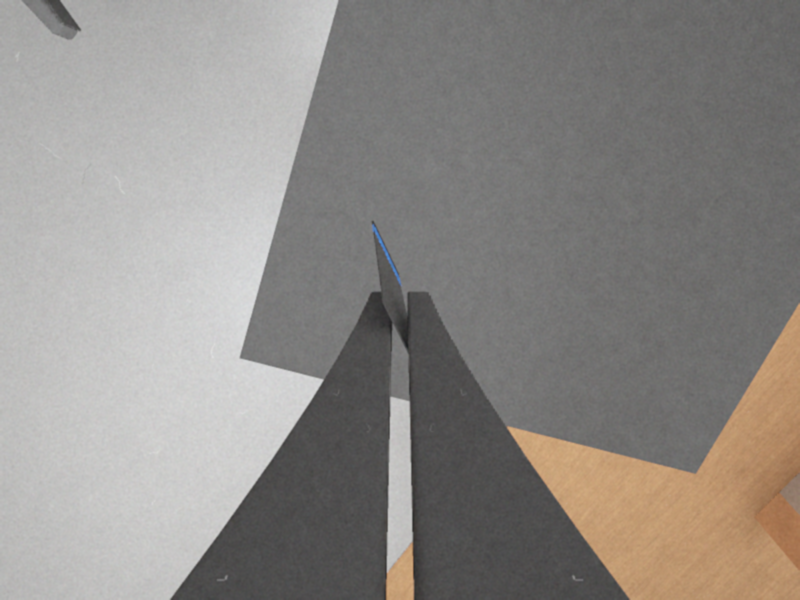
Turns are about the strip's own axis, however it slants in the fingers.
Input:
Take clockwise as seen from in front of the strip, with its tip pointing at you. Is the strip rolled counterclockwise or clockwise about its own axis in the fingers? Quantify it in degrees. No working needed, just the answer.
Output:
Clockwise, 24 degrees
